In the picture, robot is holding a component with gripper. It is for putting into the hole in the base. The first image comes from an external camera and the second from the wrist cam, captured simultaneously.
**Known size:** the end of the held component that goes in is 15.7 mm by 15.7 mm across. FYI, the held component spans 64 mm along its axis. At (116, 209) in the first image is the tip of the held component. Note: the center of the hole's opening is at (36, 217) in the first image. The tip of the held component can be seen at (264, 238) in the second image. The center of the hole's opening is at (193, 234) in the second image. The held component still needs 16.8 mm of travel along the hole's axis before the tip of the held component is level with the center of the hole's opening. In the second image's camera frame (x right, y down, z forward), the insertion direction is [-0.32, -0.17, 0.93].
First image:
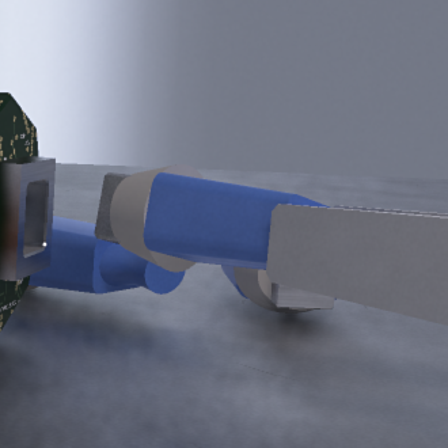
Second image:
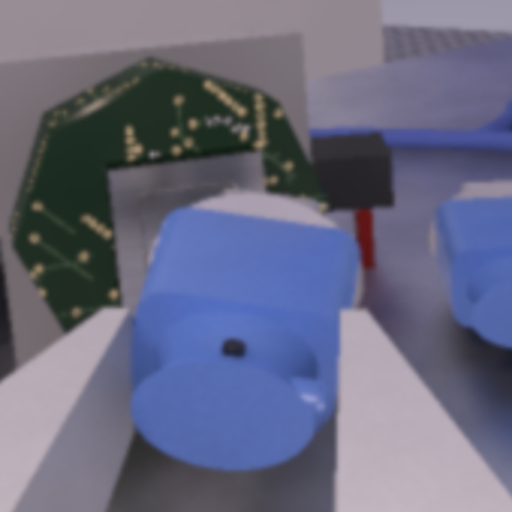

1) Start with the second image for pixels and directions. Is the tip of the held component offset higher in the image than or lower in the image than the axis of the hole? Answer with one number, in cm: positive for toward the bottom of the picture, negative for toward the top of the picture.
-0.30
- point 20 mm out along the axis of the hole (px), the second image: (217, 267)
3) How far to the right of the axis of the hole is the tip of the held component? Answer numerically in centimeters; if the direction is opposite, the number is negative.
0.85
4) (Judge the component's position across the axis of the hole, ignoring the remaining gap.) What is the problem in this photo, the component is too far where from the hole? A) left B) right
B
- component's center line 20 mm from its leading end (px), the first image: (190, 219)
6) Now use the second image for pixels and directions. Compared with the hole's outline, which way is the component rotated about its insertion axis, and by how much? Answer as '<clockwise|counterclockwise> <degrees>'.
clockwise 12
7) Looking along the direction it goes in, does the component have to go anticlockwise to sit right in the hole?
Yes
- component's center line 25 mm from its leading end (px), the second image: (252, 292)
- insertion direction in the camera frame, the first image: [-0.94, -0.06, 0.33]
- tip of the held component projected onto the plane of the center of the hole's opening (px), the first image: (48, 203)
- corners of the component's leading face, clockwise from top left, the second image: (225, 188), (317, 201), (303, 288), (213, 275)
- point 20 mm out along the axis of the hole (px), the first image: (119, 224)
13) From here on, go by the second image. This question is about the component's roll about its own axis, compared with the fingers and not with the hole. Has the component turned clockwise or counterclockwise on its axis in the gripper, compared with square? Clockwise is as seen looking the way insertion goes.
clockwise
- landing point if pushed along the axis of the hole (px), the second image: (241, 213)
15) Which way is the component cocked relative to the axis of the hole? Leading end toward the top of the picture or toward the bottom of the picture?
up
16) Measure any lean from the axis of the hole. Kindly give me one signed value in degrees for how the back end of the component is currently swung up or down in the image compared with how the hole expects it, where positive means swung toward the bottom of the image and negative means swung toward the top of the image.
+2°
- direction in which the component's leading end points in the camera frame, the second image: [-0.01, -0.20, 0.98]
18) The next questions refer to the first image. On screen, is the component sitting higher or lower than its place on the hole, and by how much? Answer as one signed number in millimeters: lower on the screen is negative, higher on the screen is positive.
+3.5 mm
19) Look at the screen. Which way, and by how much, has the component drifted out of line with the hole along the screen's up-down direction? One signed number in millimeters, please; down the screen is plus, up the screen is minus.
-3.5 mm
